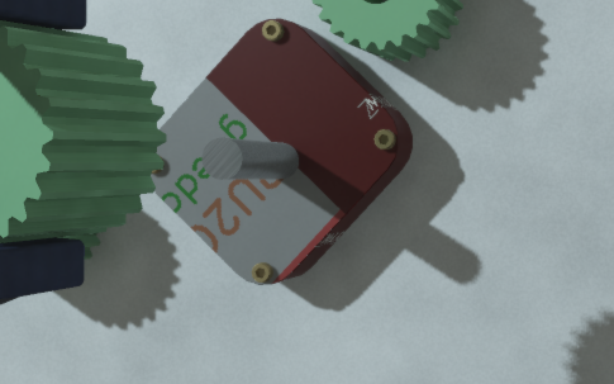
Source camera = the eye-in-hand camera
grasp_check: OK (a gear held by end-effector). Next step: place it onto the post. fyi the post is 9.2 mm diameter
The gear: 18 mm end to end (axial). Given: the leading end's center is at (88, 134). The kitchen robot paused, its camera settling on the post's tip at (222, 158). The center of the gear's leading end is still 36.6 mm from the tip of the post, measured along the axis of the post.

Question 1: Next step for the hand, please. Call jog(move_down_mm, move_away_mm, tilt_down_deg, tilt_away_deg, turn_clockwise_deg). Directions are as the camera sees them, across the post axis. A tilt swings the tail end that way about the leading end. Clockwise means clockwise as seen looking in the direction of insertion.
jog(3.2, -0.1, -2, -12, 0)

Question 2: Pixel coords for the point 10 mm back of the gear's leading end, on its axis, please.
(25, 132)

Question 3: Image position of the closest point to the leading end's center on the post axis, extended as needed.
(88, 153)

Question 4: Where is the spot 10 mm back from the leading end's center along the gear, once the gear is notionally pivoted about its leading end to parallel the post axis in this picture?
(36, 131)

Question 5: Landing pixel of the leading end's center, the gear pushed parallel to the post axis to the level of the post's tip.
(222, 144)

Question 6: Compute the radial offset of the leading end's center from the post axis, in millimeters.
3 mm
